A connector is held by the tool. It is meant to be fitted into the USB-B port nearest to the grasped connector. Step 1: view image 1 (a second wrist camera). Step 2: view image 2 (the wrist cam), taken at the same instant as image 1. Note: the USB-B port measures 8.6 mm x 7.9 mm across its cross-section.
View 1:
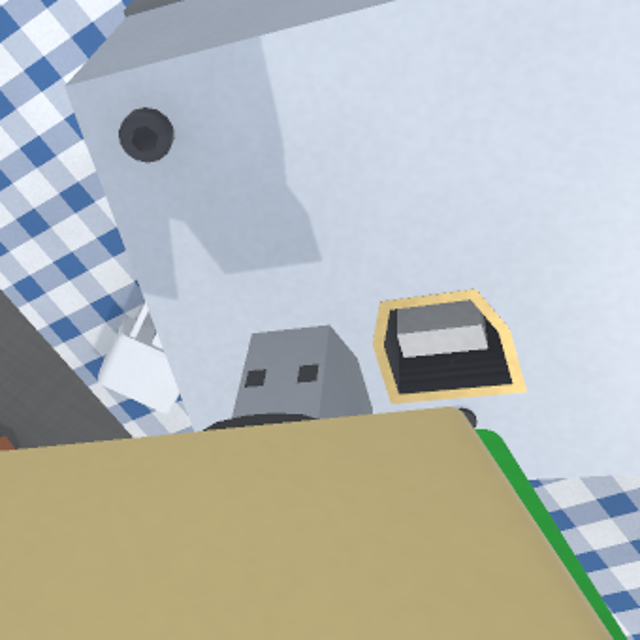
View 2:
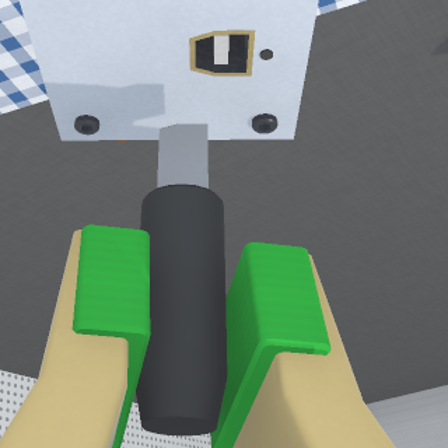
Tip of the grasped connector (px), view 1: (304, 370)
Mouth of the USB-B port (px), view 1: (442, 347)
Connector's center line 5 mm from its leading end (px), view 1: (297, 414)
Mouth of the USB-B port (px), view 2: (221, 54)
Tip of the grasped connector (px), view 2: (183, 137)
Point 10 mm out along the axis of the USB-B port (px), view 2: (222, 107)
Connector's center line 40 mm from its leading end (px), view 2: (179, 403)
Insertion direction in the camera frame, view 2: [0.03, -0.84, 0.54]
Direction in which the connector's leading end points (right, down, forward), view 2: [0.03, -0.84, 0.54]
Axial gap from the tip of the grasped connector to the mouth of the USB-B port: 9.5 mm
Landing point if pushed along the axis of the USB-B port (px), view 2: (184, 89)
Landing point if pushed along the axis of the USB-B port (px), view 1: (314, 299)

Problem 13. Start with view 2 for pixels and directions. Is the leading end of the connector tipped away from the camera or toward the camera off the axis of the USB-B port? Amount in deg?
0 degrees

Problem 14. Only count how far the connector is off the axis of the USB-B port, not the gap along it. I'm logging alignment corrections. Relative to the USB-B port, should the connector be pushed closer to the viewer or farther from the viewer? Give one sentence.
It should be pushed closer to the viewer.

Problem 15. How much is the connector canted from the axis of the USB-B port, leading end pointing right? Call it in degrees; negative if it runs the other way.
0
